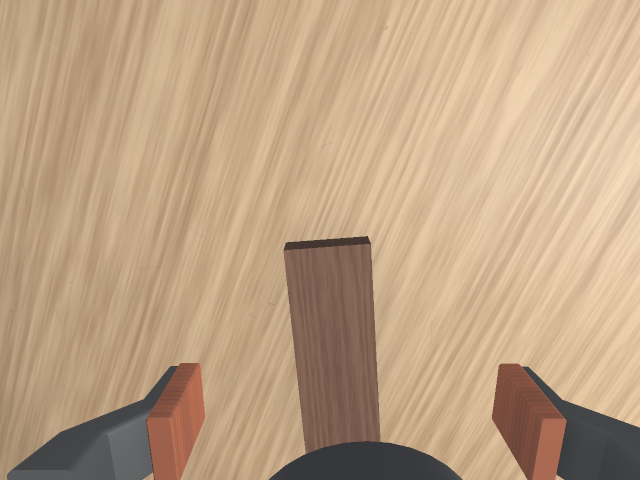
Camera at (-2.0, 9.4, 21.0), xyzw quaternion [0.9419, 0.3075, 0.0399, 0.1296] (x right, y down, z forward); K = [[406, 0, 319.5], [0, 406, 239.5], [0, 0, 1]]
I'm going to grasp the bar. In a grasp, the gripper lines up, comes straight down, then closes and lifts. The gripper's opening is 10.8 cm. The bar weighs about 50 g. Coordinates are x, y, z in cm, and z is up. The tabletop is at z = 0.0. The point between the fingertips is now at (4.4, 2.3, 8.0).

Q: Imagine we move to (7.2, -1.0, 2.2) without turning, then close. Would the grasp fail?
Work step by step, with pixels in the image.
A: Open fingertips: (245, 393) and (446, 393)
Their height above the table: 2.2 cm
Way in: clear.
Between the pads: nothing. They close 0.7 cm short of it.
Answer: Yes.

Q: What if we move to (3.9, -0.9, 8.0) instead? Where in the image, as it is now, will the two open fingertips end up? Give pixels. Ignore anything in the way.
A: (150, 443) and (429, 444)

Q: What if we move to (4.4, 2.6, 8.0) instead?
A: (207, 385) and (500, 386)

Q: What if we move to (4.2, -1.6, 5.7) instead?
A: (166, 418) and (409, 419)

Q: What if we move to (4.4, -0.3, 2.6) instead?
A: (205, 360) and (416, 361)
